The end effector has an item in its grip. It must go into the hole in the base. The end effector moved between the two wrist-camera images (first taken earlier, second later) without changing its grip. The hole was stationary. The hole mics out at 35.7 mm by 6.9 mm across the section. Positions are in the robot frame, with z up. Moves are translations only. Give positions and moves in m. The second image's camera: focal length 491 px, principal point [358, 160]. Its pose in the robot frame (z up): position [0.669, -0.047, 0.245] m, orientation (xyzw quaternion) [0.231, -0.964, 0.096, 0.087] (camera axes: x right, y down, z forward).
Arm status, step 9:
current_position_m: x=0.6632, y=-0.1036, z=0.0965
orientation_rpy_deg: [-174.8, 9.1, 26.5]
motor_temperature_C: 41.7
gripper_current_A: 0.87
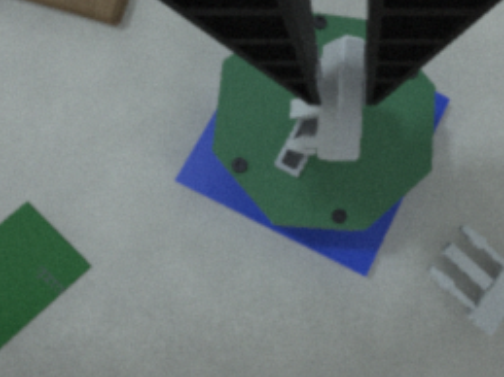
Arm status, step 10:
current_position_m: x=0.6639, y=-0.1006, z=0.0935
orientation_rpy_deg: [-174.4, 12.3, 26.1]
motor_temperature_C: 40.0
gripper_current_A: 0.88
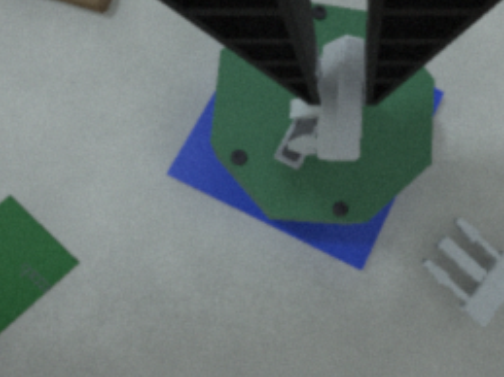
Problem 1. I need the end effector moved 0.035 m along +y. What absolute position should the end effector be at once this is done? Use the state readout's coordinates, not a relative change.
x=0.6639, y=-0.0656, z=0.0935
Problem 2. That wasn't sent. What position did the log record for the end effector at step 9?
x=0.6632, y=-0.1036, z=0.0965
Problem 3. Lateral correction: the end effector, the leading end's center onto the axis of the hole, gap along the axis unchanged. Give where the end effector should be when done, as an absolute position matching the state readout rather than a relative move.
x=0.6580, y=-0.1006, z=0.0935
